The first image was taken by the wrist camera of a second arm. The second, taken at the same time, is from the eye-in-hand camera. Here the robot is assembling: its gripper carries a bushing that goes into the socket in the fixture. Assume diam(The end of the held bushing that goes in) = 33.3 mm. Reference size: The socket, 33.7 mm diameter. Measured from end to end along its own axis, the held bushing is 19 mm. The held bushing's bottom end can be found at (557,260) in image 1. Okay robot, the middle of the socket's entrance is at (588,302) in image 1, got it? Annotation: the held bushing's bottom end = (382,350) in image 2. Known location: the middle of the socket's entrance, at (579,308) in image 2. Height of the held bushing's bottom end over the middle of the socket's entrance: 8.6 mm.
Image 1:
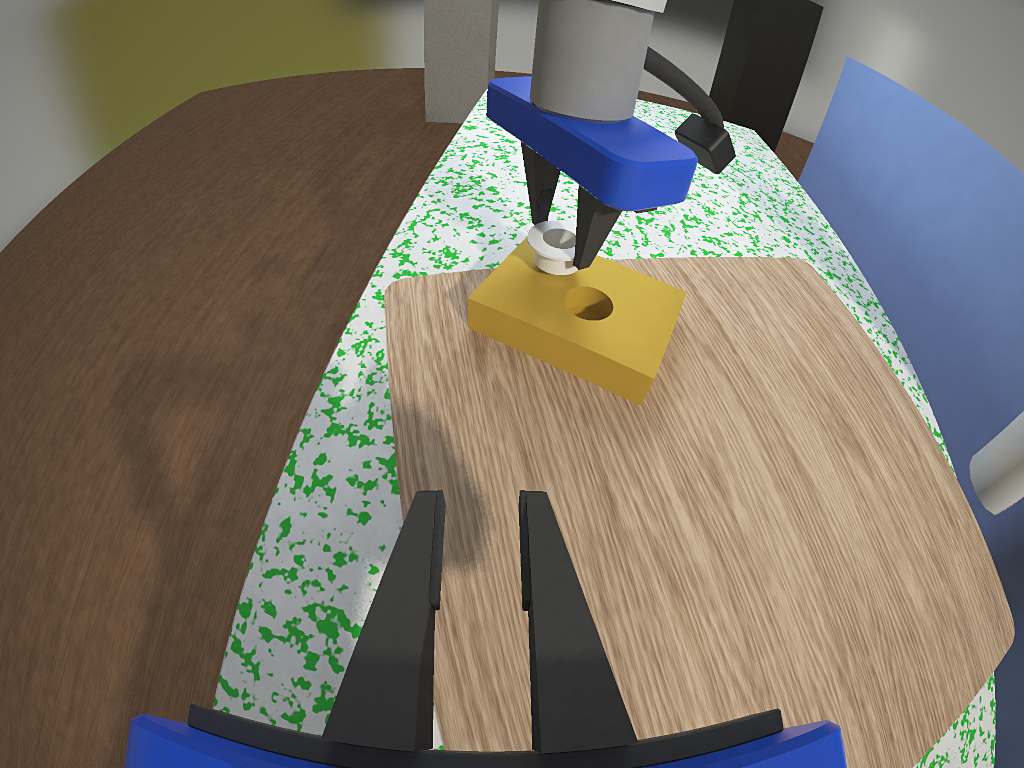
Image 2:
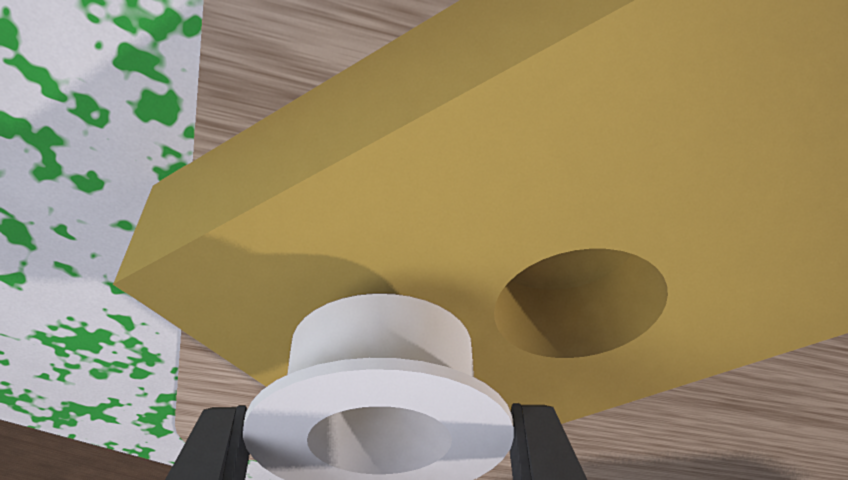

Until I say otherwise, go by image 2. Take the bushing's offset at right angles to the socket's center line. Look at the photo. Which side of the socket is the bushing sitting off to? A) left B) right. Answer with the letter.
A
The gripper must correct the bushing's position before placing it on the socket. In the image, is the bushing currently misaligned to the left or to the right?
To the left
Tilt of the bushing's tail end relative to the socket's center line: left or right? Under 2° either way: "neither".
neither
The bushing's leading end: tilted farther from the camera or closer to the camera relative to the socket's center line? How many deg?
1° closer
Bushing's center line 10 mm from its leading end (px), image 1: (559,248)
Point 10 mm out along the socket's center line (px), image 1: (591,291)
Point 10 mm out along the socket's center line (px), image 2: (589,350)
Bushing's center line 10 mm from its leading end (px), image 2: (380,397)
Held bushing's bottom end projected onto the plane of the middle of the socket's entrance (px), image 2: (383,313)
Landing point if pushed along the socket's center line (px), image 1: (556,269)
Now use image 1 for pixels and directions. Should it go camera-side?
Yes.
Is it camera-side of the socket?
No.
